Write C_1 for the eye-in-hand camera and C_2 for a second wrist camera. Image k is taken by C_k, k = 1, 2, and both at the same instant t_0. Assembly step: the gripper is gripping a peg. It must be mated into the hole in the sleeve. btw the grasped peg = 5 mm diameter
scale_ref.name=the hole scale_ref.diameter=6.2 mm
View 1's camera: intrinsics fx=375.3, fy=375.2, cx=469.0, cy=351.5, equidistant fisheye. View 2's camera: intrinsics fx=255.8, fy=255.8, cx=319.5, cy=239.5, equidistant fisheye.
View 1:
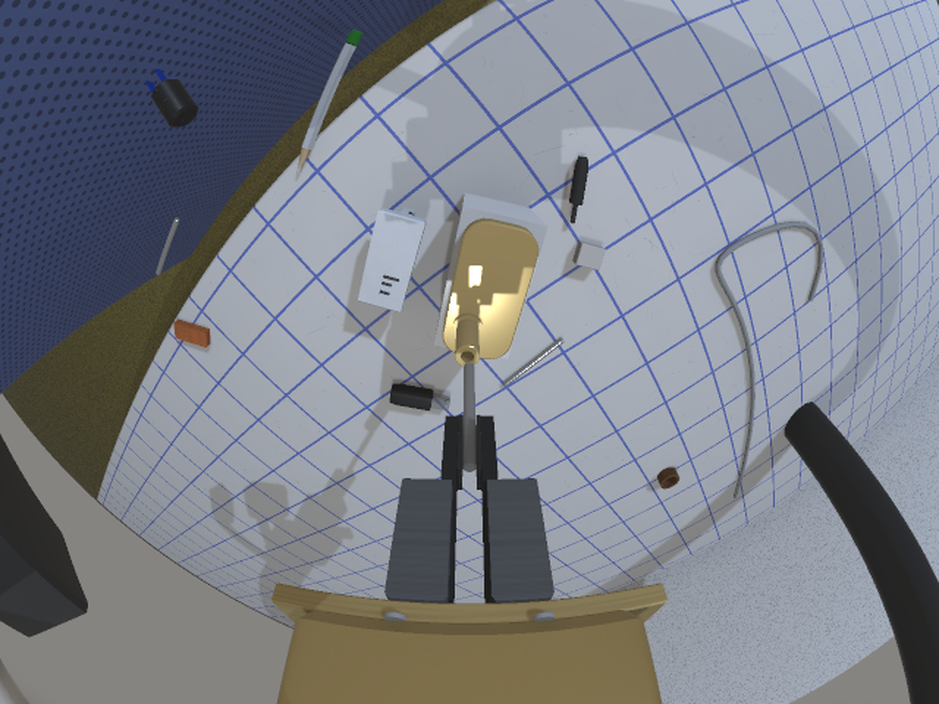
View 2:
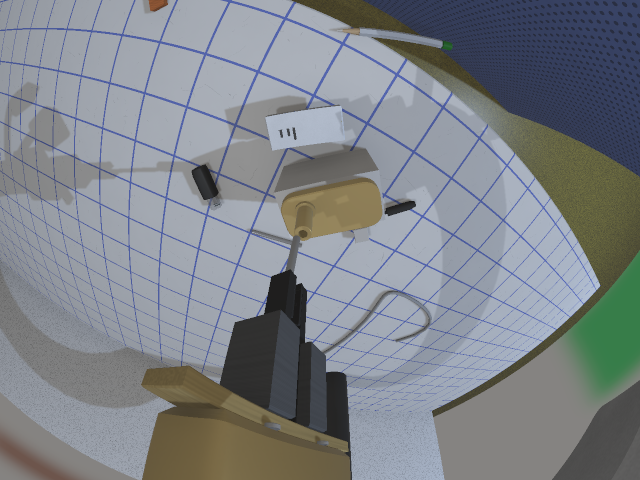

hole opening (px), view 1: (467, 356)
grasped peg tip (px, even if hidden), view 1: (469, 366)
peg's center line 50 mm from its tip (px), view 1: (469, 444)
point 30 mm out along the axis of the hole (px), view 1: (467, 395)
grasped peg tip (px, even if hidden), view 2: (296, 237)
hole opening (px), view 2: (302, 233)
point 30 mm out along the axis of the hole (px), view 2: (300, 263)
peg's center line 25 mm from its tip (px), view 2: (291, 263)
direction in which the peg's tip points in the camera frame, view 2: [0.06, -0.61, 0.79]
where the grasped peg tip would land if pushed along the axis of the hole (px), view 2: (296, 237)
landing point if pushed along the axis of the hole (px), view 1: (469, 365)
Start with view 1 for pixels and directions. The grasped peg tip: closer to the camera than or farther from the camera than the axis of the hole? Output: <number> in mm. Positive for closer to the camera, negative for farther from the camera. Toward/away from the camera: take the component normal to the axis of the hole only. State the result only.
-5.1
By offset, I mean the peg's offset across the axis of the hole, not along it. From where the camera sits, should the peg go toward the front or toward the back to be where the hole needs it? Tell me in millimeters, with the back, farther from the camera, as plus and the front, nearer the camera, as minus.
-5.1 mm
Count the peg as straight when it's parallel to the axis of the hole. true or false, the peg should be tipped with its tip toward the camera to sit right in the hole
false
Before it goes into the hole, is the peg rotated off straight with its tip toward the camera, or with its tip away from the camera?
It's rotated with its tip toward the camera.
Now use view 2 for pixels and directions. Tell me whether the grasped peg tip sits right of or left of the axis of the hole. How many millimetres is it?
left, 3.8 mm
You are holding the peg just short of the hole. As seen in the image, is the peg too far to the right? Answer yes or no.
No
